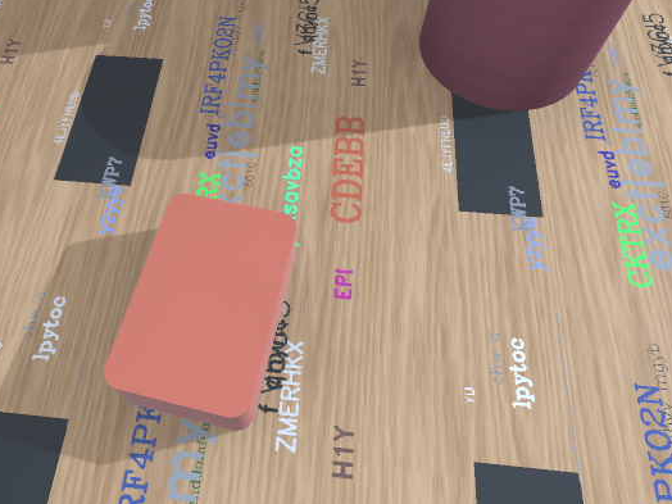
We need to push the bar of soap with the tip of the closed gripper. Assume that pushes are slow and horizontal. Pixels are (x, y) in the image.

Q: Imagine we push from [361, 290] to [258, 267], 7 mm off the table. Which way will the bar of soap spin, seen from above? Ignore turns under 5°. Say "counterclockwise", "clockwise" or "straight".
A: counterclockwise
